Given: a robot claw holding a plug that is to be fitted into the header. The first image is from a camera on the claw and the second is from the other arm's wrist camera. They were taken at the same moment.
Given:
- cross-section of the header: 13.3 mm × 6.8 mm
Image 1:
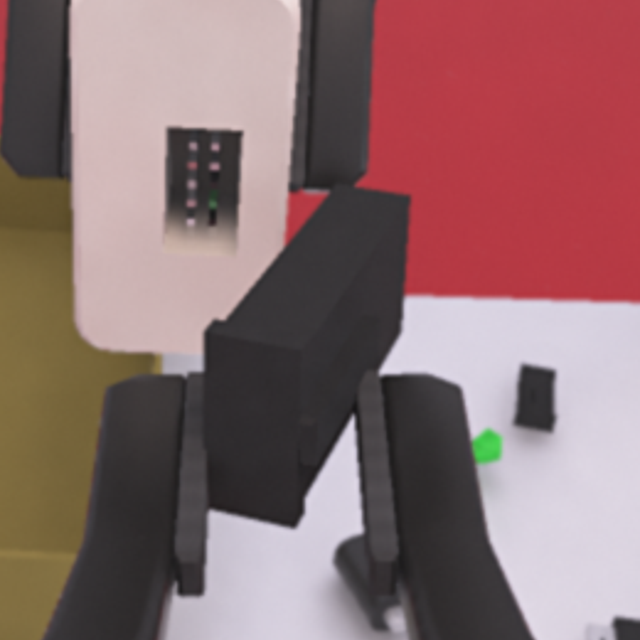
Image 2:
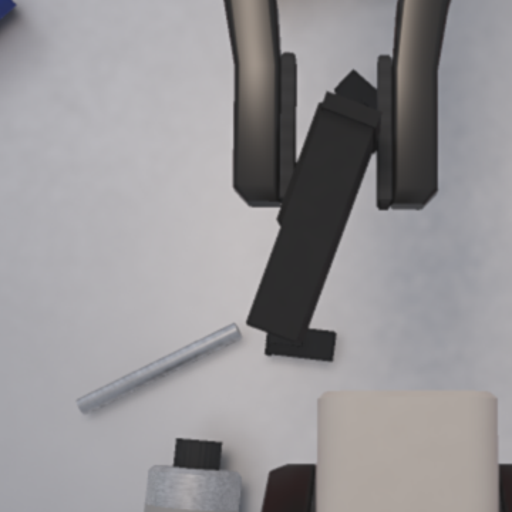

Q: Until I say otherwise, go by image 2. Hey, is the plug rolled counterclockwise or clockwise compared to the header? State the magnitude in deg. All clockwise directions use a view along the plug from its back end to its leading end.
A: 3.5 degrees counterclockwise
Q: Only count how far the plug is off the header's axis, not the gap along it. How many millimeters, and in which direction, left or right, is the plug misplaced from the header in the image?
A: 14.7 mm, left
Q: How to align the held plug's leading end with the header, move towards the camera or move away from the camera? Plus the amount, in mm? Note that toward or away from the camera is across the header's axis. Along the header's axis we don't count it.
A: 1.6 mm towards
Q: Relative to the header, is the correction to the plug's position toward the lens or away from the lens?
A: Toward the lens
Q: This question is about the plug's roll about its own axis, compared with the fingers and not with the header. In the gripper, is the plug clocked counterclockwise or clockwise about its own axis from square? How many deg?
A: 1.3 degrees clockwise
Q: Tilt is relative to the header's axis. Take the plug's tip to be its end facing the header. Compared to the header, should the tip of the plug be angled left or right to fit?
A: Right.
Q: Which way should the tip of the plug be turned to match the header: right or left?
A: Right
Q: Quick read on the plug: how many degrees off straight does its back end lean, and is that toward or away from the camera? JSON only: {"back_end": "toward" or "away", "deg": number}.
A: {"back_end": "toward", "deg": 7.7}
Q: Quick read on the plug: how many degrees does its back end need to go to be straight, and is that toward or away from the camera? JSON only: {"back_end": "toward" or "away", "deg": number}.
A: {"back_end": "away", "deg": 7.7}
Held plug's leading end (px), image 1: (370, 257)
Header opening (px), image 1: (202, 193)
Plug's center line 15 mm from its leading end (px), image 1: (316, 336)
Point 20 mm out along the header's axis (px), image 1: (193, 322)
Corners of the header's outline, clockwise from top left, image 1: (166, 126), (243, 130), (236, 256), (163, 253)
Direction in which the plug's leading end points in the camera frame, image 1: [0.34, -0.40, 0.85]
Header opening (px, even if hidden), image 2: (390, 401)
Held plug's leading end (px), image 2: (275, 334)
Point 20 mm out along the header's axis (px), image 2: (390, 246)
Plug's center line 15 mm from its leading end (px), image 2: (315, 225)
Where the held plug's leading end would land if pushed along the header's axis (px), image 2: (274, 401)
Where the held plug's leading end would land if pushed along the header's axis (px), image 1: (365, 205)
